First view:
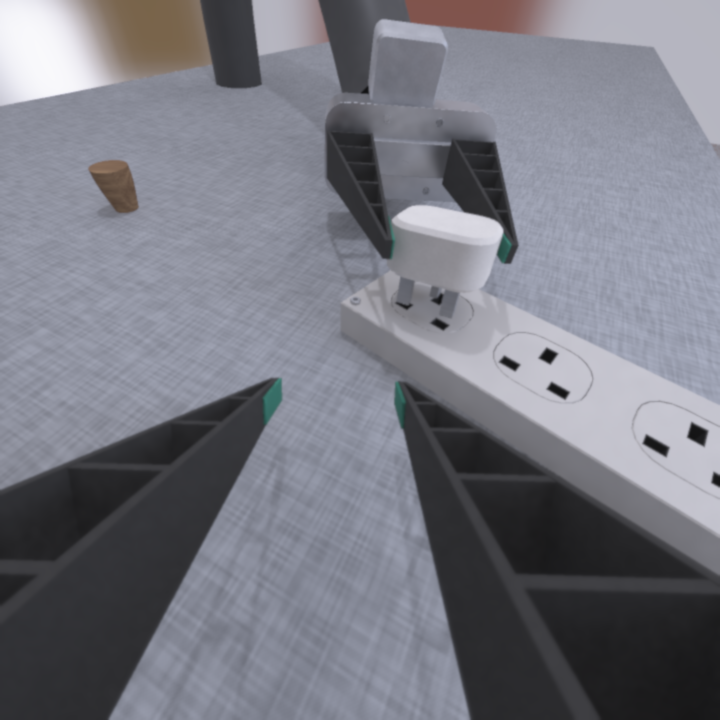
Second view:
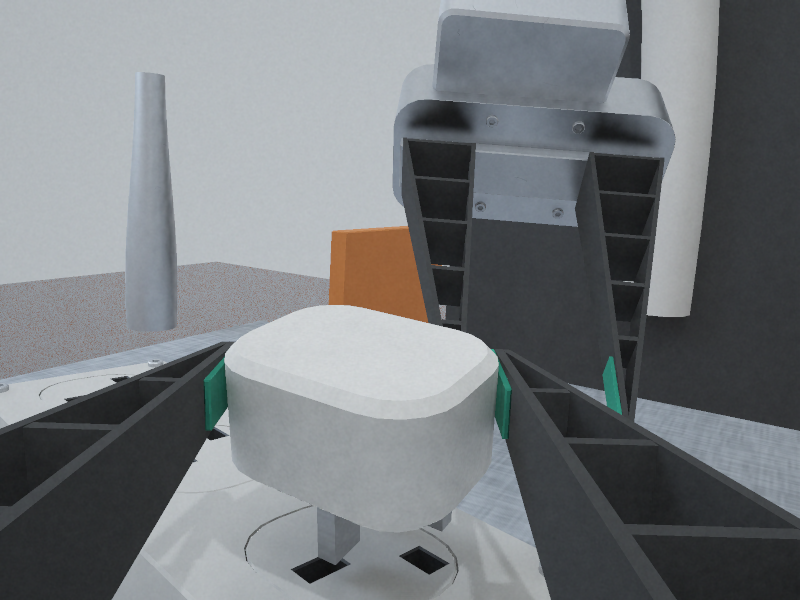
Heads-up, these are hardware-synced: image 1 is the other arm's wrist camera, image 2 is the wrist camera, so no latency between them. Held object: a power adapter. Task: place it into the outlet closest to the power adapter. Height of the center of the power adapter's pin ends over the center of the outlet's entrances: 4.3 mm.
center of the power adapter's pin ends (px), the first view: x=430, y=300
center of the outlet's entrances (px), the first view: x=431, y=305
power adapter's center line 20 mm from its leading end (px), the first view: x=438, y=263
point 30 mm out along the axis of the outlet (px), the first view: x=444, y=253
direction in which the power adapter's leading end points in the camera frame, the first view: [-0.07, 0.78, 0.62]
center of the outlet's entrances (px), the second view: x=351, y=552
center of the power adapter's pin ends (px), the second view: x=361, y=529
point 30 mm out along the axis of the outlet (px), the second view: x=358, y=408
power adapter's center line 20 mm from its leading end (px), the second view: x=361, y=441
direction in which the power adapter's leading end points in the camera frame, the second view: [-0.02, 0.94, 0.34]
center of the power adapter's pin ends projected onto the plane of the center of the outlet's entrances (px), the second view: x=360, y=548
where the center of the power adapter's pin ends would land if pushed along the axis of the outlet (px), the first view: x=429, y=307
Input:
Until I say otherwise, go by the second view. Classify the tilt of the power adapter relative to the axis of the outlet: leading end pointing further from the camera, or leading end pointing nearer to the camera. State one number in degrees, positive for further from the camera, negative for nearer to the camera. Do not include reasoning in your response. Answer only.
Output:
+9
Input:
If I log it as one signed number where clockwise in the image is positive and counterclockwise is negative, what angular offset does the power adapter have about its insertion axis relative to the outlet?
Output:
-14°
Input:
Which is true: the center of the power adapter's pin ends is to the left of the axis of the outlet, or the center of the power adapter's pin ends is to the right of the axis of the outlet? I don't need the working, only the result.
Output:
right
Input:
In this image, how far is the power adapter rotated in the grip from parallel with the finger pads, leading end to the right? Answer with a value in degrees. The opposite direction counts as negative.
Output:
0
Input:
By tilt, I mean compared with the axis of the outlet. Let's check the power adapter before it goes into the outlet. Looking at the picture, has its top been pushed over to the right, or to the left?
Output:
Left
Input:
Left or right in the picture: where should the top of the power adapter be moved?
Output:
Right
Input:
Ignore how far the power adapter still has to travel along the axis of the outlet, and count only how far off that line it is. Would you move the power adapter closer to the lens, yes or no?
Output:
Yes
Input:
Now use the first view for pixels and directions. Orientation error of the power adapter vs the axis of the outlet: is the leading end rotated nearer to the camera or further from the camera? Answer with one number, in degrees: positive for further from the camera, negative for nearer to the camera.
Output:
-9
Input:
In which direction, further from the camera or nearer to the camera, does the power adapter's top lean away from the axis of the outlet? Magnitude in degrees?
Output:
9° further
